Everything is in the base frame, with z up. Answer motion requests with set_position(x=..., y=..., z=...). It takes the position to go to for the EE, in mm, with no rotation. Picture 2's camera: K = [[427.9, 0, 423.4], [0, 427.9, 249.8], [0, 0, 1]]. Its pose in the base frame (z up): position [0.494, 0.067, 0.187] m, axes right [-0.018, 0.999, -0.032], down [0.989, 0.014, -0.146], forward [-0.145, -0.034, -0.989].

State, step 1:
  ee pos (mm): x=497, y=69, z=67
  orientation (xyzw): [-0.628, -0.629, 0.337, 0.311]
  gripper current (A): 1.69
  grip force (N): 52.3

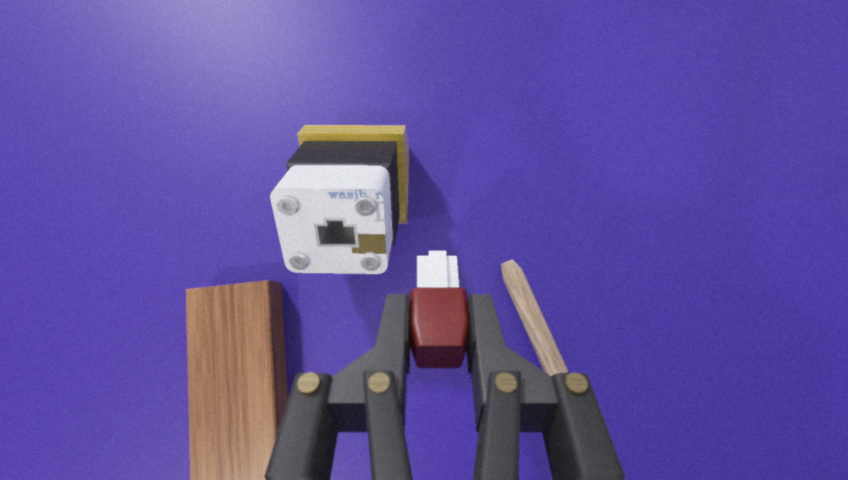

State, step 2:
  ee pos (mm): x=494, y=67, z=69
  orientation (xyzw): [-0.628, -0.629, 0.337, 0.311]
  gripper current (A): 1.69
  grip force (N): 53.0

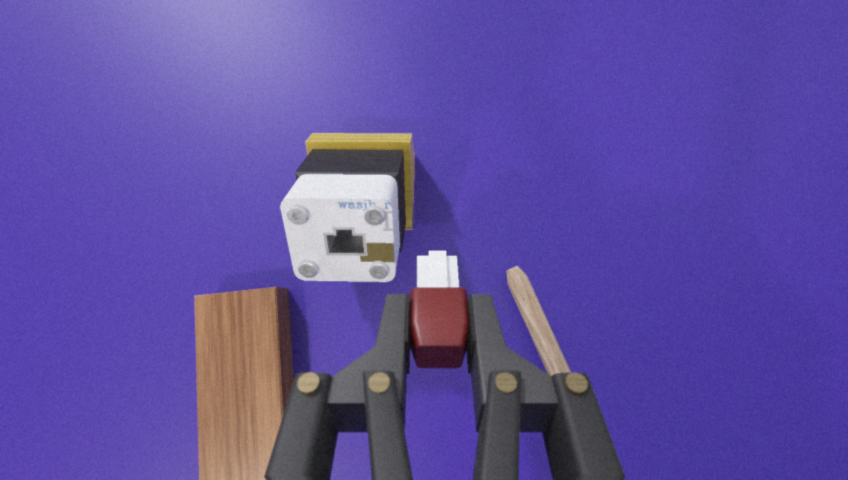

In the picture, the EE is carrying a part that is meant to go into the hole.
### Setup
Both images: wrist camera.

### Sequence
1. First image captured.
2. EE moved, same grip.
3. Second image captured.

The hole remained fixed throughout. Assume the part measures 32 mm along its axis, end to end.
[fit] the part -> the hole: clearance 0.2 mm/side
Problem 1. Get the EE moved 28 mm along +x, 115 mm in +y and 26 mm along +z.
set_position(x=522, y=182, z=95)
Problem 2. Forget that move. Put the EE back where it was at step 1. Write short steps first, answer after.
Now at x=494, y=67, z=69
Move by x=3, y=2, z=-2
x: 494 + 3 = 497
y: 67 + 2 = 69
z: 69 - 2 = 67
So: set_position(x=497, y=69, z=67)
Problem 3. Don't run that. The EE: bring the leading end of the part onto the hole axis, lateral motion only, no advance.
set_position(x=495, y=37, z=68)
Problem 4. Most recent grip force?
53.0 N
